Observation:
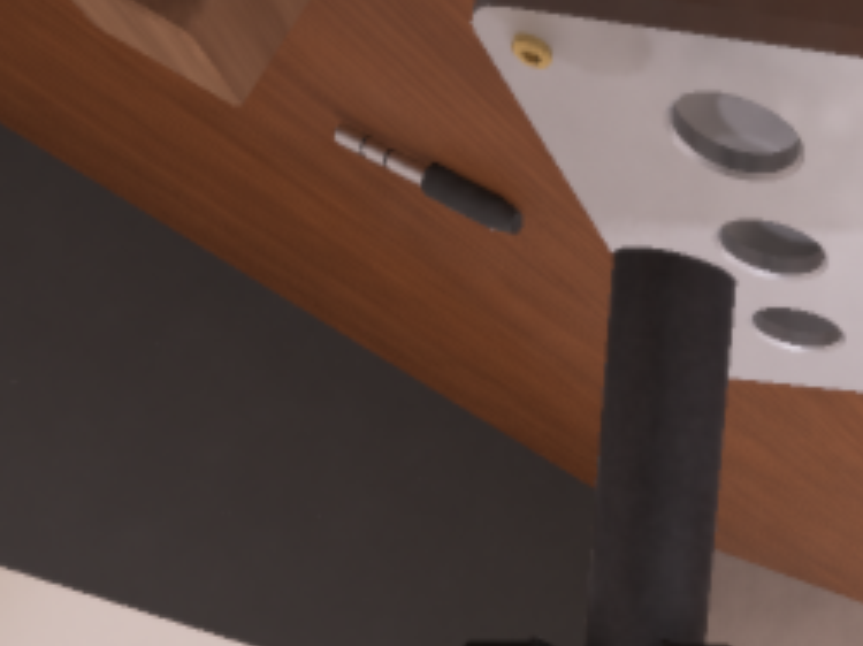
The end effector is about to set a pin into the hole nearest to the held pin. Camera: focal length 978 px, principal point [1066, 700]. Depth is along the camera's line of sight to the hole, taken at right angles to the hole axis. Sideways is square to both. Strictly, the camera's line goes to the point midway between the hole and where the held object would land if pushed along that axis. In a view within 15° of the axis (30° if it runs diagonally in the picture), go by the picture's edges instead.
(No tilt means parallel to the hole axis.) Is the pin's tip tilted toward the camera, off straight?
Yes.
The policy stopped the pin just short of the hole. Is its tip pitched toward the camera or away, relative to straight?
Its tip is pitched toward the camera.
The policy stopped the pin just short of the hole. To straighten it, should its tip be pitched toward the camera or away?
Its tip should be pitched away from the camera.
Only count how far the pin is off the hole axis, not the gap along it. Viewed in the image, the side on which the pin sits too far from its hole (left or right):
Left
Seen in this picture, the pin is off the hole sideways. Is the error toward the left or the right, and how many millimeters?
Toward the left, 5.3 mm
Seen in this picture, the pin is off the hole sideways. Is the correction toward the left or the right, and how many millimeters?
Toward the right, 5.3 mm
